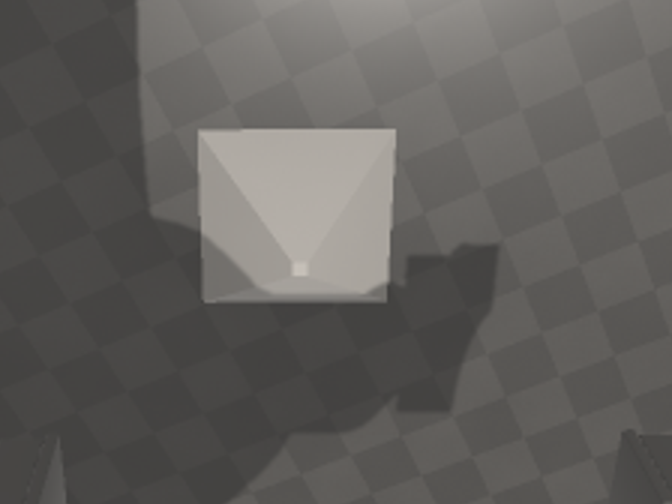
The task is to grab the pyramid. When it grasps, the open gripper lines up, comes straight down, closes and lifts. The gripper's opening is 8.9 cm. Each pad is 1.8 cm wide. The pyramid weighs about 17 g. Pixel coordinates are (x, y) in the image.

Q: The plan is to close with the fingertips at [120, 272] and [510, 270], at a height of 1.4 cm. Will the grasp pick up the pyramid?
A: No
